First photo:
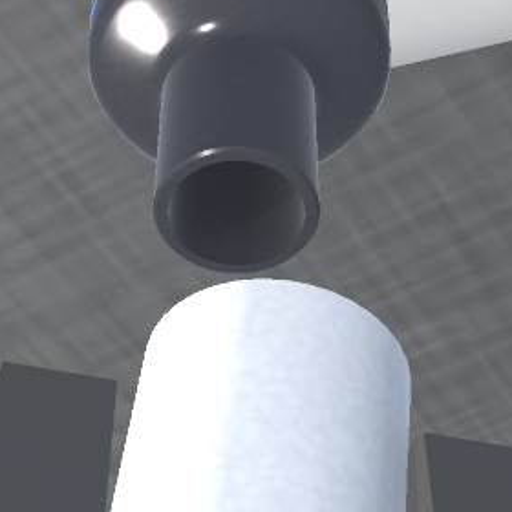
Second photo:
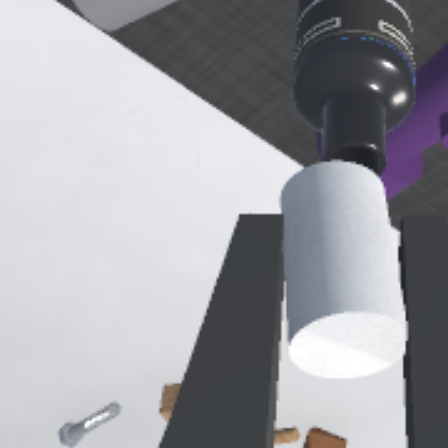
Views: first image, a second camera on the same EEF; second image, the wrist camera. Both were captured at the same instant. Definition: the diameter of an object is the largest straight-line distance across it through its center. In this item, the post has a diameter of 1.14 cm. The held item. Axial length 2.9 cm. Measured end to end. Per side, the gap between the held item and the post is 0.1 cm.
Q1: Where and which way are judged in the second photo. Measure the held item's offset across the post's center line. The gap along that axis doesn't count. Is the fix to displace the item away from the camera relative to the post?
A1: Yes
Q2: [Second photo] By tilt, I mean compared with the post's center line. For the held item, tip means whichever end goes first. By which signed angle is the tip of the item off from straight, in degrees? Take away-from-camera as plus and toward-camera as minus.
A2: +2°
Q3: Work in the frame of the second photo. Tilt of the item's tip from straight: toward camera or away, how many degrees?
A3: Away, 2°
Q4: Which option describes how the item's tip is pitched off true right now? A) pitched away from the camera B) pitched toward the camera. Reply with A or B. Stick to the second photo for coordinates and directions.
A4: A
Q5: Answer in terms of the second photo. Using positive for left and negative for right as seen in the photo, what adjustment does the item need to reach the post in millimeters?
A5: -3.7 mm
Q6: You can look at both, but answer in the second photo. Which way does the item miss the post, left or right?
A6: left
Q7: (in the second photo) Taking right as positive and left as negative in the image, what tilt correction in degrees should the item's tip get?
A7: 6°
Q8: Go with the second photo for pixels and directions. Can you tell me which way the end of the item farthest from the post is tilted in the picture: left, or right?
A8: Right
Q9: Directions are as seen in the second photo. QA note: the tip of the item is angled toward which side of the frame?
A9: Left
